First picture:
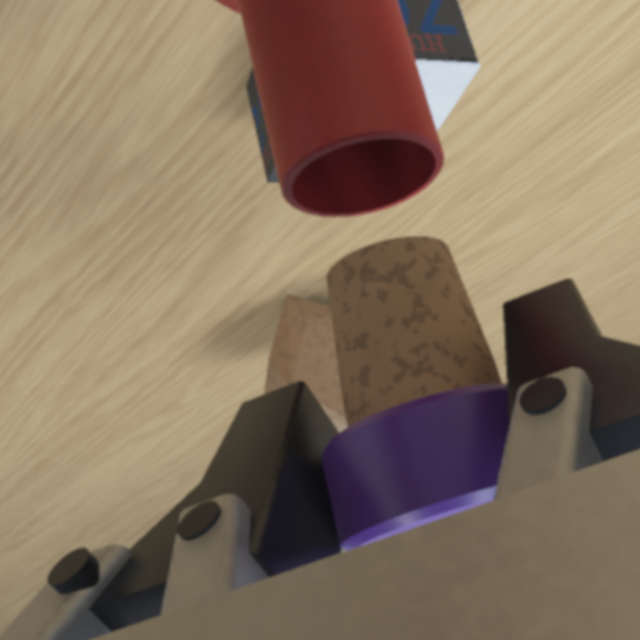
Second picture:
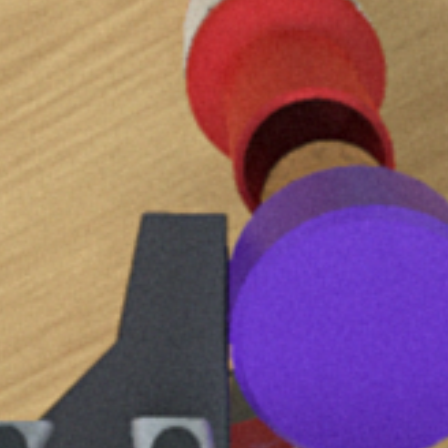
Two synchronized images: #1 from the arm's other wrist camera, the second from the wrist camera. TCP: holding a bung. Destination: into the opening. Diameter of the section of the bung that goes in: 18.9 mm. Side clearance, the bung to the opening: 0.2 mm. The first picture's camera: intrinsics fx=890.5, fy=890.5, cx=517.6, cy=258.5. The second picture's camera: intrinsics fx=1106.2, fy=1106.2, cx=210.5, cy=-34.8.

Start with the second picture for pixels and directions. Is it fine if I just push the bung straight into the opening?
Yes. It's lined up and straight, so push it straight in.
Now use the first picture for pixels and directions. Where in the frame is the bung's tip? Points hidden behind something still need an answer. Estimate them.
[388, 265]
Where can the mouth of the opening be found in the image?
[365, 178]
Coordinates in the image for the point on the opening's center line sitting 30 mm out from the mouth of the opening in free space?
[422, 392]
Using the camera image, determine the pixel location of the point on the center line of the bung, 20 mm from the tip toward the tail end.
[428, 414]
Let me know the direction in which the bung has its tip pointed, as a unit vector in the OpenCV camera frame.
[-0.29, -0.89, 0.35]
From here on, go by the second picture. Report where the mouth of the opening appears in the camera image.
[314, 166]
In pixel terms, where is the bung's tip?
[326, 203]
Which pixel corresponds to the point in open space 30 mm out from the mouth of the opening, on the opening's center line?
[347, 267]
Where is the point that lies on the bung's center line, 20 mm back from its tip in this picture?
[351, 278]
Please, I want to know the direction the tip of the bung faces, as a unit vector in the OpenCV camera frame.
[-0.02, -0.18, 0.98]
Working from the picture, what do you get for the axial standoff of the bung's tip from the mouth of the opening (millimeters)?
12.8
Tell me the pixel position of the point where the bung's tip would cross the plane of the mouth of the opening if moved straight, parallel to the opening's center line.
[314, 166]
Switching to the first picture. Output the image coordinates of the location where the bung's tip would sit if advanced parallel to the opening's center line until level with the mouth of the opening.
[365, 179]
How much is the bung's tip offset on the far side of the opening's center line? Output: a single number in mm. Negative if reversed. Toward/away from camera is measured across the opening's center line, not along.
0.1
